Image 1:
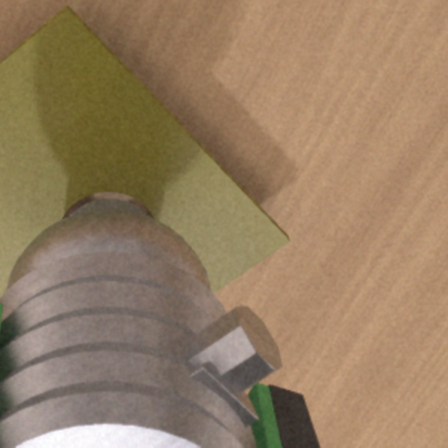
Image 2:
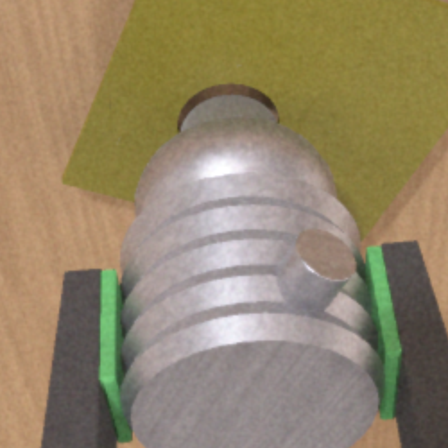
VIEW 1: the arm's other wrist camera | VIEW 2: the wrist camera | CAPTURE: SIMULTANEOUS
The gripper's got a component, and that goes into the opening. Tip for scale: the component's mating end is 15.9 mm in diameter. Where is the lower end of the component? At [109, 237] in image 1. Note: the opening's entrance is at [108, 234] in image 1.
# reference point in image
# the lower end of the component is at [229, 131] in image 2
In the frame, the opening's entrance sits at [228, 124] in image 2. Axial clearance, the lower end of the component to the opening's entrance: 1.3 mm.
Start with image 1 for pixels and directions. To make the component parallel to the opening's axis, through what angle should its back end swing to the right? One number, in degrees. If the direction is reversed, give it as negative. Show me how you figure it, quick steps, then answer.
Tip at [109, 237]
30 mm back along its center line: [108, 368]
If it were straight, that would be at [109, 368]
The difference has a component of 0.8 px to the left
At about 7.37 px/mm, that's 0.8 / 7.37 = 0.1 mm
Its back end leans asin(0.1 / 30) = 0° that way
Answer: 0

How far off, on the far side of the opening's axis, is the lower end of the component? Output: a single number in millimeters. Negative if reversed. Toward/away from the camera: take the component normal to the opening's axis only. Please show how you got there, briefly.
Image 1: tip at [109, 237], opening at [108, 234]
Image 2: tip at [229, 131], opening at [228, 124]
Let g be the gap along the axis, d the offset away from image 1's camera, and s the offset to the right in image 1
s ≈ 0.1 mm
In image 1 it looks 0.5 mm out along the axis: 0.58 g + 0.82 d = 0.5
In image 2 it looks 1.1 mm out along the axis: 0.66 g - 0.7 d + 0.28 s = 1.1
Solving: g = 1.3 mm, d = -0.3 mm
Answer: -0.3

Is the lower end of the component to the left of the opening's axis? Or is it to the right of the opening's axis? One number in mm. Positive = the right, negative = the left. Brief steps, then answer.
Tip at [109, 237], opening at [108, 234]
Gap along the axis ≈ 1.3 mm
Pushed straight in, it lands at [109, 232]
Its miss has a component of 0.8 px to the right
Scale that way ≈ 5.94 px/mm
Offset = 0.8 / 5.94 = 0.1 mm
Answer: 0.1
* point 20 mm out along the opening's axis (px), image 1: [108, 314]
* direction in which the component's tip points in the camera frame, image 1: [0.00, -0.40, 0.92]
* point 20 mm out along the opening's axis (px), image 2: [236, 213]
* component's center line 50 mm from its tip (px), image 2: [252, 383]
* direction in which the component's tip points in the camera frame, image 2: [-0.08, -0.80, 0.59]
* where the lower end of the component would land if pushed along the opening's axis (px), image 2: [228, 126]

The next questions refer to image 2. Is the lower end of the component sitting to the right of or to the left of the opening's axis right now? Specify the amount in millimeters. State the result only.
0.0 mm
